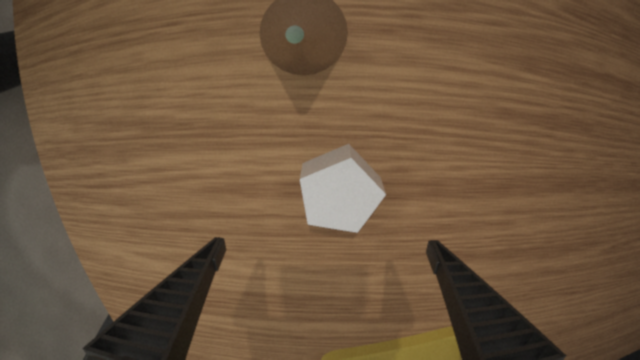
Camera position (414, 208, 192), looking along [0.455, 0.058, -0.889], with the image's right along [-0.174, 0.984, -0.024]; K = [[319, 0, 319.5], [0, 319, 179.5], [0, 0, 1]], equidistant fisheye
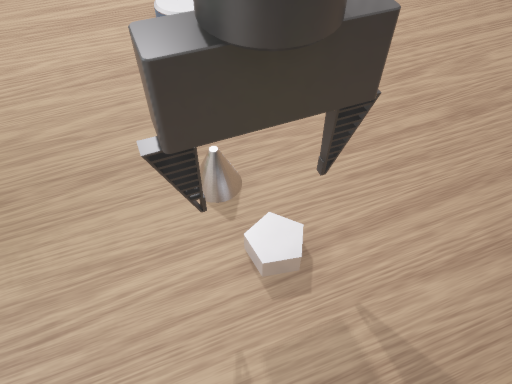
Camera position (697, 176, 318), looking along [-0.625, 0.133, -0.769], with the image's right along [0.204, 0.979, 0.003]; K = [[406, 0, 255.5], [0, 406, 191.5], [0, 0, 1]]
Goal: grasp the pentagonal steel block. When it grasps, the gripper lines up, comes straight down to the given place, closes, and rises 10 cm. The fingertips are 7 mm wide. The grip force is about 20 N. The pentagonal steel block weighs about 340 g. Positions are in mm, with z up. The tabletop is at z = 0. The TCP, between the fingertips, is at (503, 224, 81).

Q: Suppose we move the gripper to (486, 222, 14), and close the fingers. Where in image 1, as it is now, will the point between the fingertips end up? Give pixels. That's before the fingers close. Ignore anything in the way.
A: (328, 152)

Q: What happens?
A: A finger catches its edge, and pushes it aside.
